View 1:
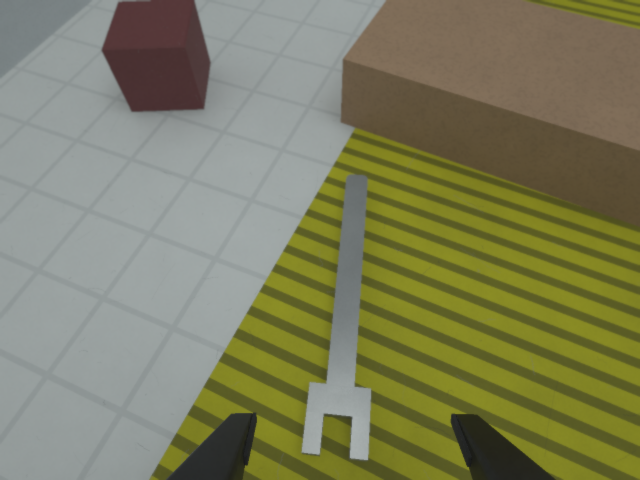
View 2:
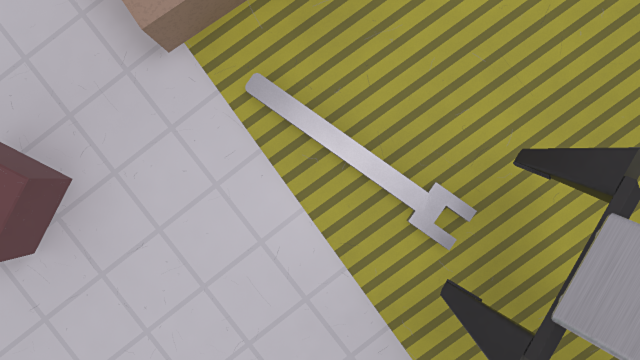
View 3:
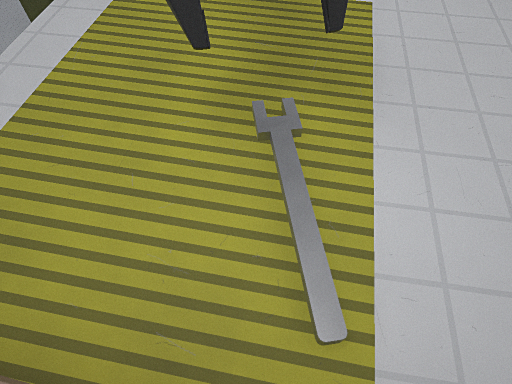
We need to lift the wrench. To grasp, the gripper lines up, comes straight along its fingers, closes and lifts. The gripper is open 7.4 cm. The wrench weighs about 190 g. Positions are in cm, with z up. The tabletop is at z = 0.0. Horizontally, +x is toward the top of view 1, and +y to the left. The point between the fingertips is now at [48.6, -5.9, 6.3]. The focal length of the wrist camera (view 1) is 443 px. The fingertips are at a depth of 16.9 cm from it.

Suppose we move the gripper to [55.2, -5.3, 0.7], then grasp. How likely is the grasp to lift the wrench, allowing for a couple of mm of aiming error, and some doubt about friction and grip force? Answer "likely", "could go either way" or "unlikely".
could go either way
